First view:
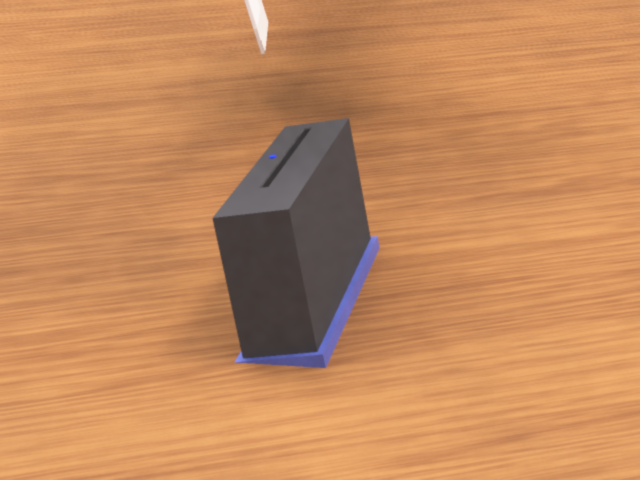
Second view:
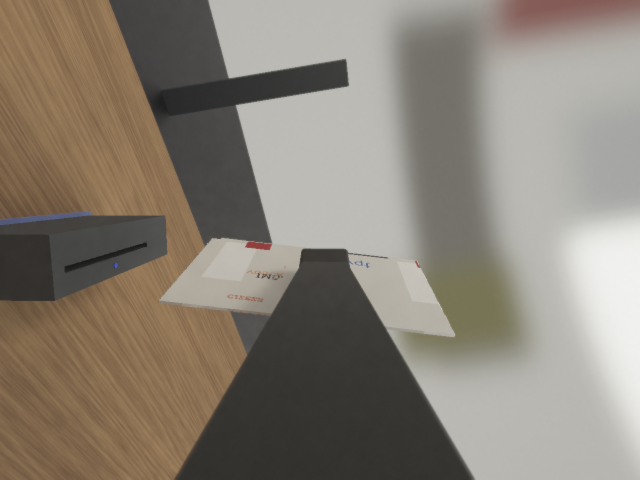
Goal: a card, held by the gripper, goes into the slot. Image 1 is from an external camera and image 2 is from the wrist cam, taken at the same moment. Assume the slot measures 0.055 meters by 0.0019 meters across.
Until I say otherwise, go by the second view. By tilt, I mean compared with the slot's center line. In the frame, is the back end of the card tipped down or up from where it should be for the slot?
down
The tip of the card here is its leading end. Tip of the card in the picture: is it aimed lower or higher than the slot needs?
higher
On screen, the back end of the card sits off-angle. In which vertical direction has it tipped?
Down
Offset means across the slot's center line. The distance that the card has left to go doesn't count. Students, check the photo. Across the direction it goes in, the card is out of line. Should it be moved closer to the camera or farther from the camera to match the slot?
Farther
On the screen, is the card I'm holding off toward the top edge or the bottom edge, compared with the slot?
bottom
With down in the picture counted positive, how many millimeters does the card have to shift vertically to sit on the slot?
-3.2 mm
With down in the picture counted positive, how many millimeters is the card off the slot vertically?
3.2 mm
